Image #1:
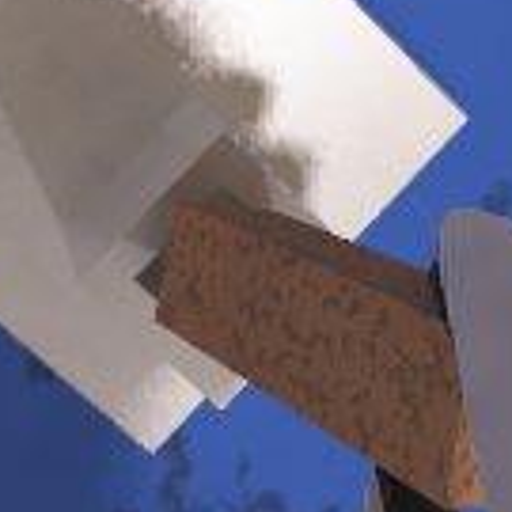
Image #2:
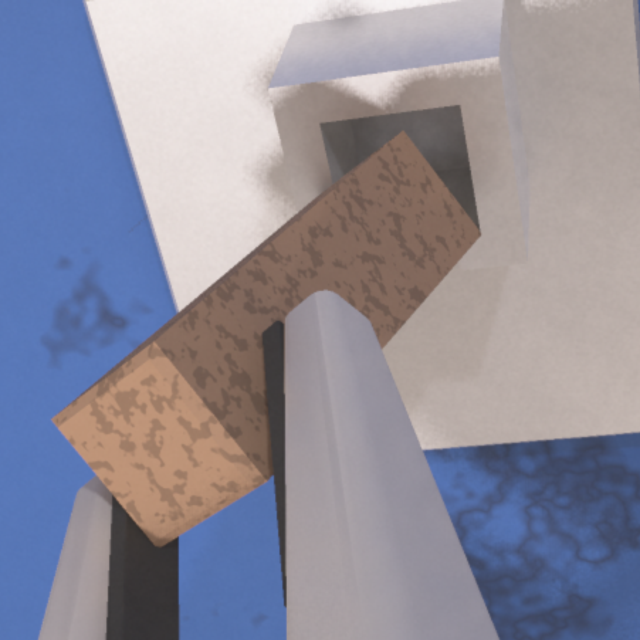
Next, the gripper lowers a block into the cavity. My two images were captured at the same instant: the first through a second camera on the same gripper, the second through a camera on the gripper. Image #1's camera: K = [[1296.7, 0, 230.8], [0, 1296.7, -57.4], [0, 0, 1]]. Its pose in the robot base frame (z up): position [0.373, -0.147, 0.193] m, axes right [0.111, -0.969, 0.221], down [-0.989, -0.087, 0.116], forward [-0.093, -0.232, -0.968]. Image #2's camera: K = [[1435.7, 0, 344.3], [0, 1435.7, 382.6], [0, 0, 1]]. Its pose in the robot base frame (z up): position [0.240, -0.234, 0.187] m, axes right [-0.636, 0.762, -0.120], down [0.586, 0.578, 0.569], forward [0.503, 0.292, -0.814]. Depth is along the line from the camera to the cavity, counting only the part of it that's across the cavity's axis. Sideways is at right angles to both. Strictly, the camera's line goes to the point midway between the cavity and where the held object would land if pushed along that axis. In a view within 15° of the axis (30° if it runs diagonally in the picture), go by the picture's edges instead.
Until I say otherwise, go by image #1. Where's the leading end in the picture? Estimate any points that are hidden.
[213, 262]
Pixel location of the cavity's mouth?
[222, 272]
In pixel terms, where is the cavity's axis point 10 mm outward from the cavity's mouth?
[239, 300]
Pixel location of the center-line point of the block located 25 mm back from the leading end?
[314, 314]
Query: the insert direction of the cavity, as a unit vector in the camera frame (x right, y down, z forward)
[-0.22, -0.12, 0.97]
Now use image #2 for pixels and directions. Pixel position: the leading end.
[399, 213]
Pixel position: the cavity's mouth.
[401, 178]
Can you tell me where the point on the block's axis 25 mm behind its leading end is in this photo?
[318, 292]
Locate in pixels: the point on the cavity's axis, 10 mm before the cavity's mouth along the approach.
[393, 216]
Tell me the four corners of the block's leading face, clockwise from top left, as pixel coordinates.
[327, 197], [405, 138], [474, 229], [394, 283]
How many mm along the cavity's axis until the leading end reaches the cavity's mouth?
2.9 mm
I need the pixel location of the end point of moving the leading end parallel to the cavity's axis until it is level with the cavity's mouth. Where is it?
[401, 202]
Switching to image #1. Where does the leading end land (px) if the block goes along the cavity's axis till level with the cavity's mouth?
[208, 255]
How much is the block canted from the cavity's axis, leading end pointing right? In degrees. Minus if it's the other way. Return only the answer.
-17
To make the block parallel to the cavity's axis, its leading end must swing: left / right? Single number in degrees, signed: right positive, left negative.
17
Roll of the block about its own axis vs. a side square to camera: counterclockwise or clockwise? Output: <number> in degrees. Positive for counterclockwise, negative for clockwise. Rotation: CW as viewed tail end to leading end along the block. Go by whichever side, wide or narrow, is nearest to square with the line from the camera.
19
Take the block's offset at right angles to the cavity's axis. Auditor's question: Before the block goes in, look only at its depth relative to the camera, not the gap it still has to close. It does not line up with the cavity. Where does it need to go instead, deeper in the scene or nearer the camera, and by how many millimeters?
Deeper in the scene, 3.3 mm
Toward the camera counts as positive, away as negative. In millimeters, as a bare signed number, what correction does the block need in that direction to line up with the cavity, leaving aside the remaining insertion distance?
-3.3
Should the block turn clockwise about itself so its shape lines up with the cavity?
yes
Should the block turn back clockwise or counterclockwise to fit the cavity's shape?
clockwise
